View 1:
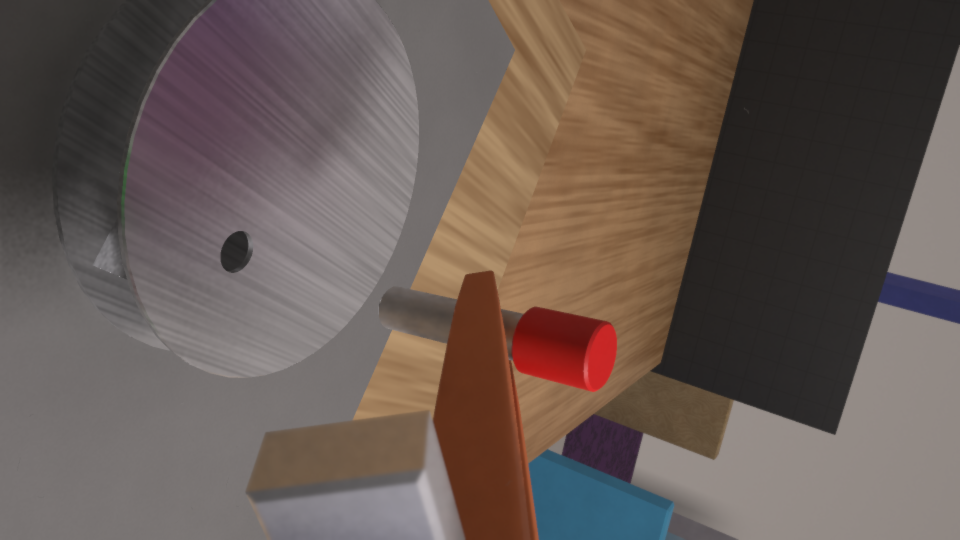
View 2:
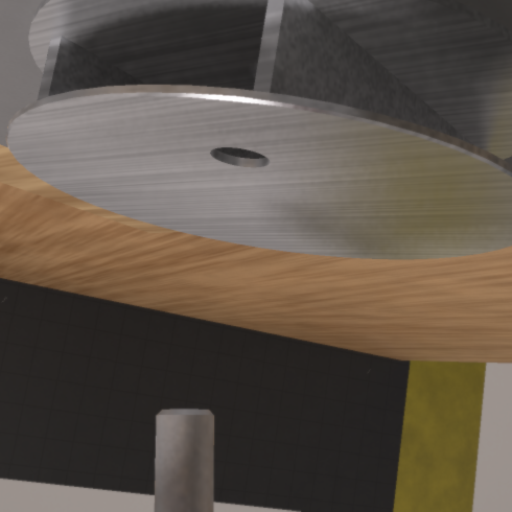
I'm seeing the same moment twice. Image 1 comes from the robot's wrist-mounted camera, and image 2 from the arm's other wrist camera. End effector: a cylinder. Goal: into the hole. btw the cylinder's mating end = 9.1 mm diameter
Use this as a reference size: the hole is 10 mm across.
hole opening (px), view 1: (237, 251)
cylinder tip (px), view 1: (390, 306)
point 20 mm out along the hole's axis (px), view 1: (303, 275)
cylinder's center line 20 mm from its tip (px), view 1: (468, 325)
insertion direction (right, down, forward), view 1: [-0.86, -0.27, 0.44]
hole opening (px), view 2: (240, 157)
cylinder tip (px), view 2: (185, 409)
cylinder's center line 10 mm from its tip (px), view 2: (184, 475)
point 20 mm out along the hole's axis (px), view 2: (220, 276)
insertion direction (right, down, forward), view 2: [0.16, -0.97, 0.21]
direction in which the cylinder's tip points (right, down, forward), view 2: [0.00, -0.97, 0.24]
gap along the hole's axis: 41.5 mm
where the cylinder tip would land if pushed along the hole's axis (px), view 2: (227, 159)
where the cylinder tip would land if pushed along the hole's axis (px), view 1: (246, 254)

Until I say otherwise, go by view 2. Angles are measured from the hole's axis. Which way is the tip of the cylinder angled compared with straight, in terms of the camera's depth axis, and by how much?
Away from the camera, 2°

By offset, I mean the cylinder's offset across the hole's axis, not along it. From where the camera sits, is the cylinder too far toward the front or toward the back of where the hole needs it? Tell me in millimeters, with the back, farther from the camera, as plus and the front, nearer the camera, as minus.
+2.4 mm

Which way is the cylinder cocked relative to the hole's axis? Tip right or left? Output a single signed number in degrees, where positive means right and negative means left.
-9

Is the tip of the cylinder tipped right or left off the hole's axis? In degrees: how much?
9° left

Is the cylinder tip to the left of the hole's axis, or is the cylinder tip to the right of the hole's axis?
left

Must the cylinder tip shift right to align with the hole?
yes

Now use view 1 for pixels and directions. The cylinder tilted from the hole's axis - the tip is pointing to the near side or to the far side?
far side

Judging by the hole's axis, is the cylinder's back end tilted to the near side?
yes
